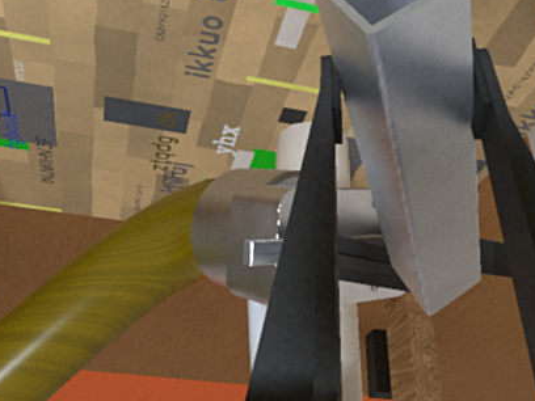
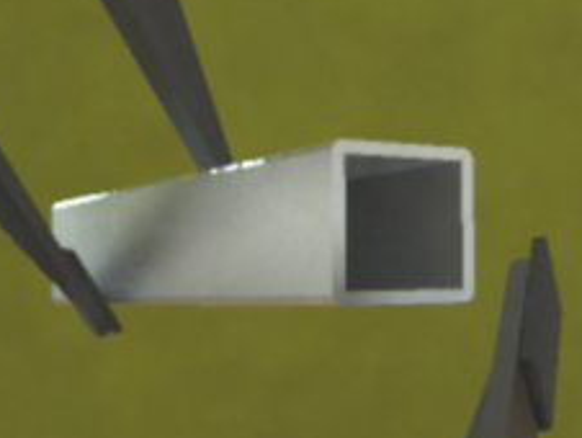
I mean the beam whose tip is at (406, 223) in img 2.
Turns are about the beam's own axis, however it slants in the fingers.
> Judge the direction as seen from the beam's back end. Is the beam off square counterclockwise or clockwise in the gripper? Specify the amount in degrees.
counterclockwise, 30°
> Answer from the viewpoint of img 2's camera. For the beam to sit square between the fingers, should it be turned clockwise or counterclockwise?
counterclockwise
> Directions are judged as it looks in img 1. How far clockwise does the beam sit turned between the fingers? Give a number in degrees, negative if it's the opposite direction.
-30
